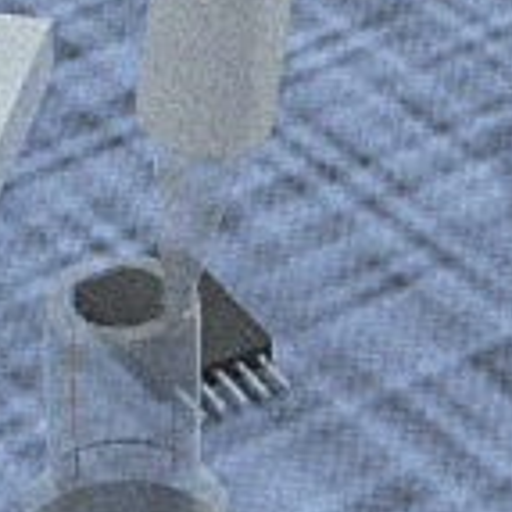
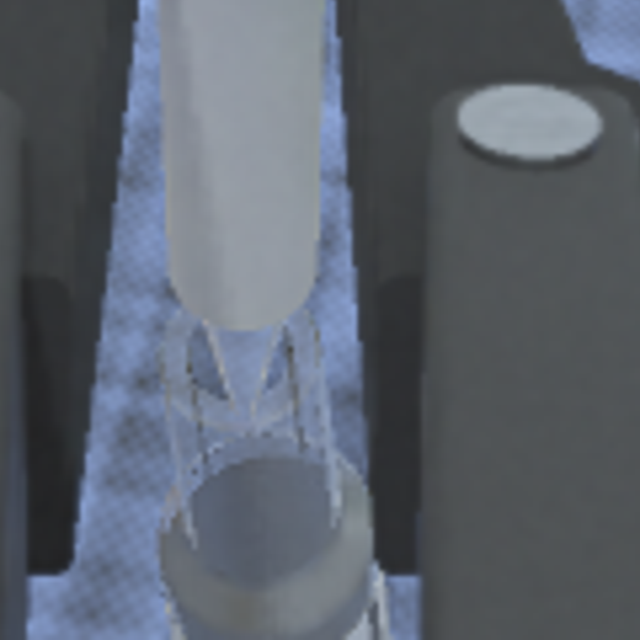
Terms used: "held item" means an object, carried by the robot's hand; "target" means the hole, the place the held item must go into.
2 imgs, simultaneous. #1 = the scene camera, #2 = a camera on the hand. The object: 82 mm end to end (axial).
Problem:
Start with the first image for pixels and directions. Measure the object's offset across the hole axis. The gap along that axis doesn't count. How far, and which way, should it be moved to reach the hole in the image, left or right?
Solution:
3.8 mm left
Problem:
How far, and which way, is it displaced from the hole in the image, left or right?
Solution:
3.8 mm right
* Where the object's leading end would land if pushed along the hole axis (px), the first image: (174, 319)
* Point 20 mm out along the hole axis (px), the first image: (116, 64)
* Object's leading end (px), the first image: (174, 316)
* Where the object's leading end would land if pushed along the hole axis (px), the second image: (244, 413)
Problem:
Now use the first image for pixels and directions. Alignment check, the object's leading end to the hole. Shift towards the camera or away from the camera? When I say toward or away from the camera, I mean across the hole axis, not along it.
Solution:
Away
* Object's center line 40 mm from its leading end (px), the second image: (241, 24)
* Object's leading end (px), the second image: (244, 410)
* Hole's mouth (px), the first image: (120, 297)
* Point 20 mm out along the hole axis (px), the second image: (208, 152)
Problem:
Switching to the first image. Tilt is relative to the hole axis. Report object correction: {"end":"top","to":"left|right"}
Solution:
{"end":"top","to":"left"}
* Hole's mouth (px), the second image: (238, 351)
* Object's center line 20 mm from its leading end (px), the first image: (208, 81)
